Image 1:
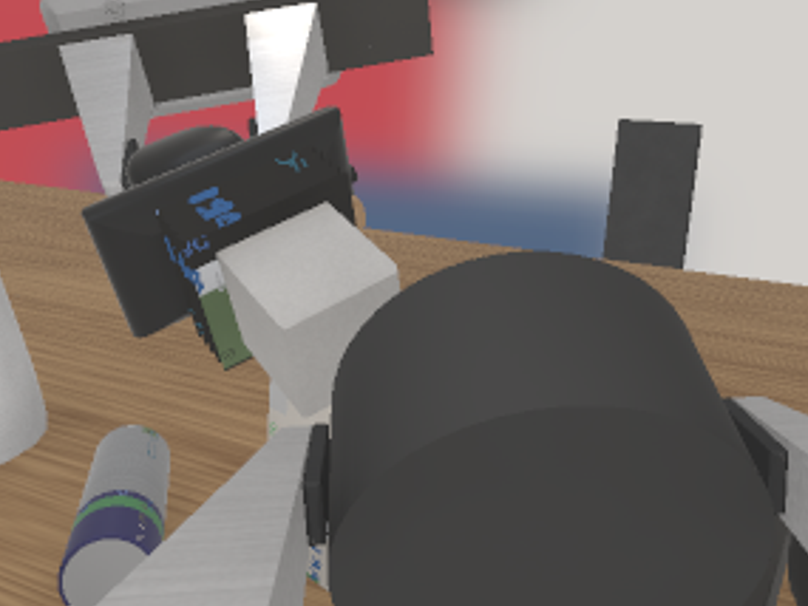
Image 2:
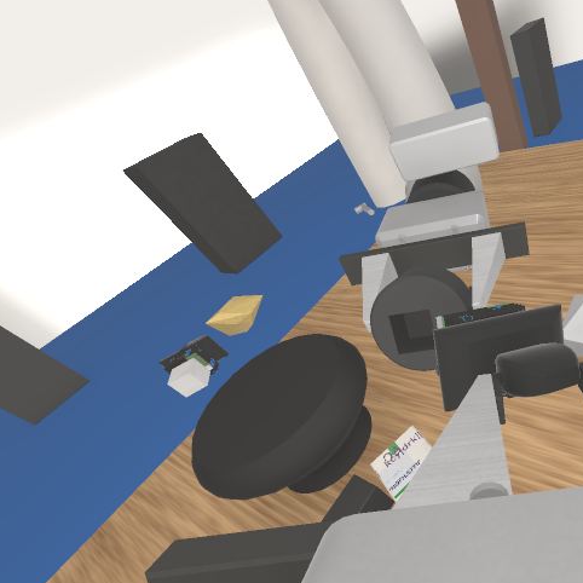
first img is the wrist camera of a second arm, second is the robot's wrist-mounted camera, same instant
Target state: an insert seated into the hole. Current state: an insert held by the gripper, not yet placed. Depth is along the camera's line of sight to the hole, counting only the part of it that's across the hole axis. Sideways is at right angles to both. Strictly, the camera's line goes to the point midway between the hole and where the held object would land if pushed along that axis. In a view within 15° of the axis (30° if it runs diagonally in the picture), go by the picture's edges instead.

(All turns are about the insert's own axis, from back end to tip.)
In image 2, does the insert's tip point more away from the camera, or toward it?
away
